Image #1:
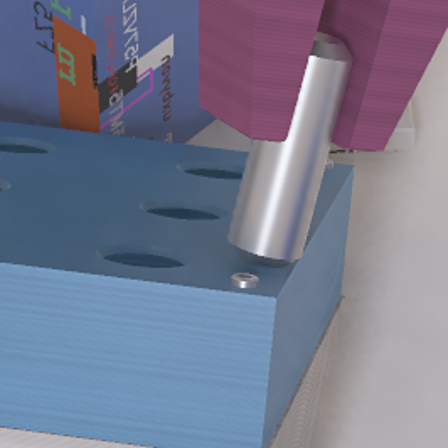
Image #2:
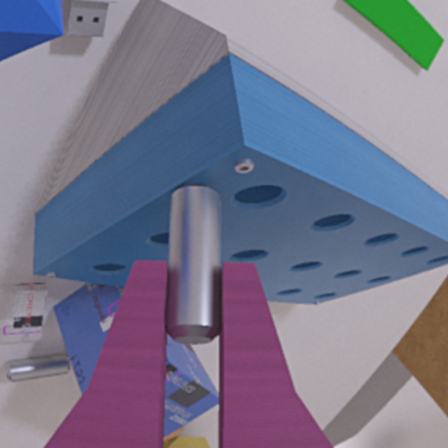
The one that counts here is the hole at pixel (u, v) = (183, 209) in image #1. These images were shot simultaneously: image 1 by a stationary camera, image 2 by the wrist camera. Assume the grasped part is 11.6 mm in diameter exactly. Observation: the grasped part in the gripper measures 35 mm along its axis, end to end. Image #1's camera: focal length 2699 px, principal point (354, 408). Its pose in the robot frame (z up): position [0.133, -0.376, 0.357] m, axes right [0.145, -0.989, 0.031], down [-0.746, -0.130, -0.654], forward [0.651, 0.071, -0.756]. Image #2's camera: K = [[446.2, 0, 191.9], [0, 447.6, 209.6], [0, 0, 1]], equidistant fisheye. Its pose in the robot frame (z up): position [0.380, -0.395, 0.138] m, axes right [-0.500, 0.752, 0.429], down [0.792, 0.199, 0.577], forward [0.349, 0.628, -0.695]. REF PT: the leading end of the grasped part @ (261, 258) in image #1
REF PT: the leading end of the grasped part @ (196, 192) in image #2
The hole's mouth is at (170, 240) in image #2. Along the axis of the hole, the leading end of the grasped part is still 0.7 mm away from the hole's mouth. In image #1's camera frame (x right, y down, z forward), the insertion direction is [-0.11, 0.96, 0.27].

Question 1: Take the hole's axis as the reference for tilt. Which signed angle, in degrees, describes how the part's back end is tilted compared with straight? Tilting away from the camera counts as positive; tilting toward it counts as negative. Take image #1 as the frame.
-2.1°
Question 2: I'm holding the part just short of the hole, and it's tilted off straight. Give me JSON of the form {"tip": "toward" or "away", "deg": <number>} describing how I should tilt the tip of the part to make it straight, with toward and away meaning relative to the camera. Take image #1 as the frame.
{"tip": "toward", "deg": 2.1}
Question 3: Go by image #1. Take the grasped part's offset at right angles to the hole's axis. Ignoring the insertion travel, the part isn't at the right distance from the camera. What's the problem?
It's too close to the camera.
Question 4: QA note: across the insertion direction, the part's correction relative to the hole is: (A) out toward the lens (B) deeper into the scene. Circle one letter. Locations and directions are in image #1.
B
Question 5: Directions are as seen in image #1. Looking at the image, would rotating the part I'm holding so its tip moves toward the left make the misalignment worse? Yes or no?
Yes
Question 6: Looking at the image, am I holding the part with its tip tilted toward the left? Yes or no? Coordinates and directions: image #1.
Yes
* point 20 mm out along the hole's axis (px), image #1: (194, 87)
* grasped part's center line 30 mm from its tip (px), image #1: (310, 67)
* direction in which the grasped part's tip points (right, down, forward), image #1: [-0.25, 0.92, 0.30]
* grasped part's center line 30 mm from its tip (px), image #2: (193, 318)
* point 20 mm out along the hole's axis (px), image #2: (174, 305)
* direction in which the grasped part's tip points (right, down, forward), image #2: [0.02, -0.87, 0.49]
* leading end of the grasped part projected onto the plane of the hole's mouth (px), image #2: (195, 189)
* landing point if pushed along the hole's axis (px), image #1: (260, 263)
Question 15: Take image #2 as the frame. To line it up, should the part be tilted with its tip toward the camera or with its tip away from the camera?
Tilt it 6.5° with its tip toward the camera.
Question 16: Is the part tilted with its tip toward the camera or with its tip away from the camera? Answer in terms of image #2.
It's tilted 6.5° with its tip away from the camera.
